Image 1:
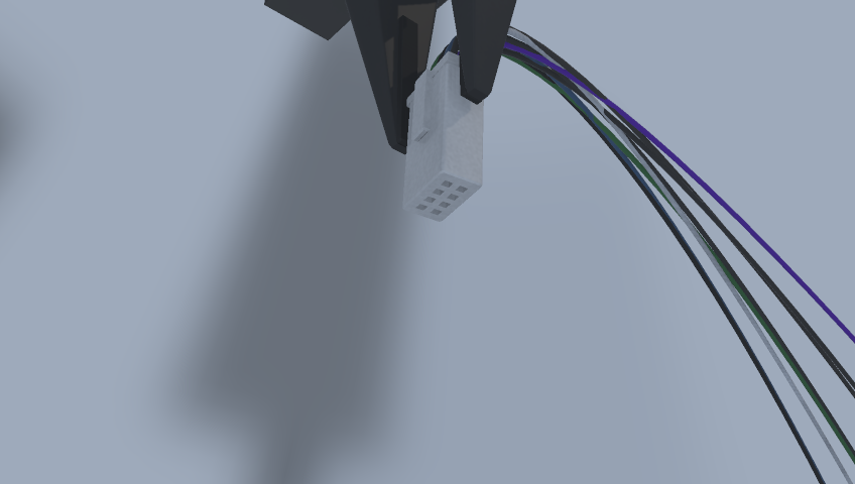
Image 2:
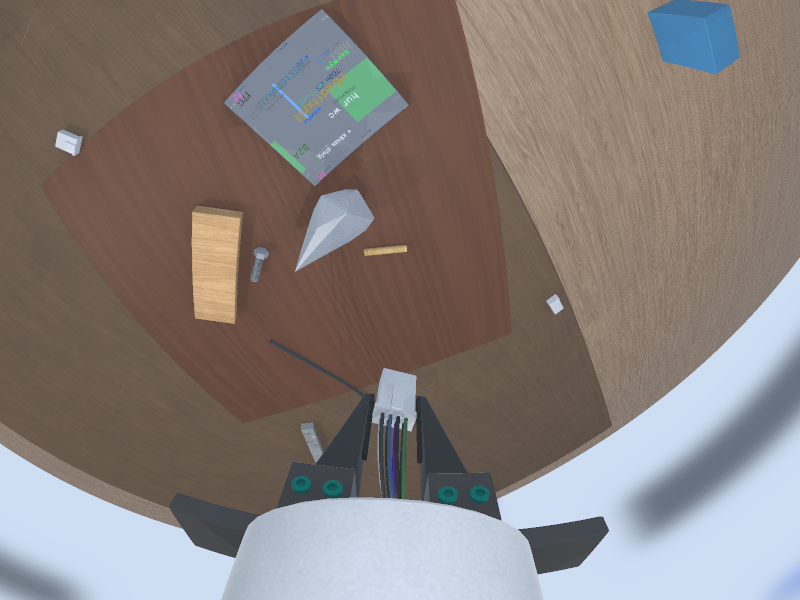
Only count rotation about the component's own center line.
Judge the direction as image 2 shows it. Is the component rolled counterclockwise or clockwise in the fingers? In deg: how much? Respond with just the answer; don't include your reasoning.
11.6° clockwise
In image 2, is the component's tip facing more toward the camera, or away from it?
away
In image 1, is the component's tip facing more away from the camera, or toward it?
toward
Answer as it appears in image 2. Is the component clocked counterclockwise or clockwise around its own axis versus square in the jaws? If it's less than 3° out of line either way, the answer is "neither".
clockwise
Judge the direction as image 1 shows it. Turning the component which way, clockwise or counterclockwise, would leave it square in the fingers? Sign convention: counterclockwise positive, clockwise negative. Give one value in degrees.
-11.6
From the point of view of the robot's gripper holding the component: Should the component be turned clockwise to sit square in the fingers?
no
